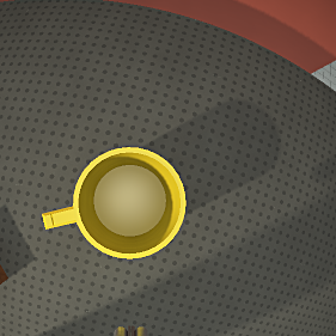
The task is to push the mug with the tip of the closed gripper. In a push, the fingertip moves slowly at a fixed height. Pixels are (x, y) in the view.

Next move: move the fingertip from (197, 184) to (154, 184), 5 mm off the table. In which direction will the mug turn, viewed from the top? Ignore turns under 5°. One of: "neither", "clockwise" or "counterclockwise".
counterclockwise
